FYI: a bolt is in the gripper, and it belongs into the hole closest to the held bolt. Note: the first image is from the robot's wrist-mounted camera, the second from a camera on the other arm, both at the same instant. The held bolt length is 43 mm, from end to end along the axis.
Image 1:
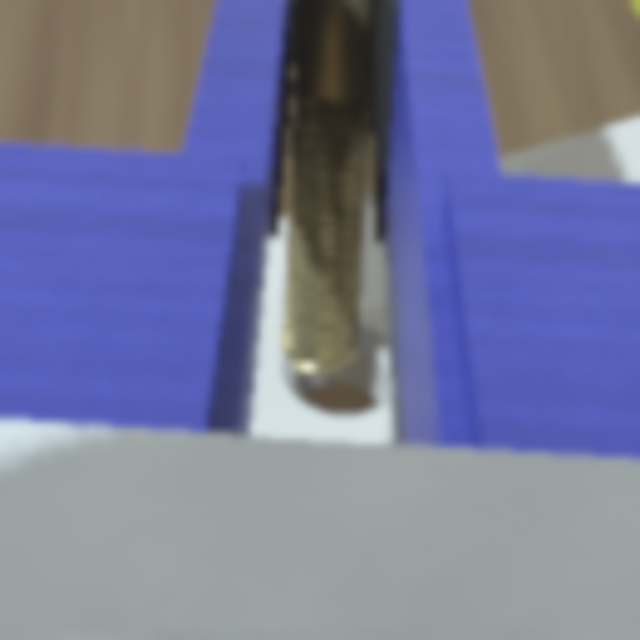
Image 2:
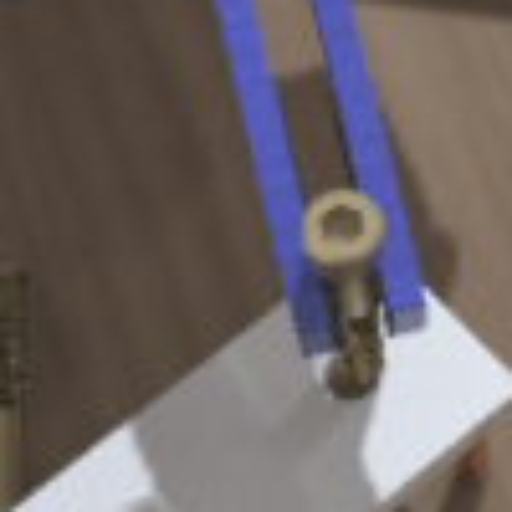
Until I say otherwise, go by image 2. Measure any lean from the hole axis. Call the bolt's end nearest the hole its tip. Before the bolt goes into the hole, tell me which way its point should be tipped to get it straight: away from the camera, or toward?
Toward

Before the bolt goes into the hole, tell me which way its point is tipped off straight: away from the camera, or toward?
Away

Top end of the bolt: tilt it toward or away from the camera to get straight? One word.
away

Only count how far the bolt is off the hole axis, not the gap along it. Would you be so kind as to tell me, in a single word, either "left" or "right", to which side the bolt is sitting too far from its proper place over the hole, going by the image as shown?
right

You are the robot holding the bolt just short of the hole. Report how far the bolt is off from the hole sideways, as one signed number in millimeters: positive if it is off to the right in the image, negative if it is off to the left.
+1.9 mm

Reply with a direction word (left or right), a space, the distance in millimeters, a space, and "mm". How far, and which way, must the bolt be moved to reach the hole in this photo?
left 1.9 mm
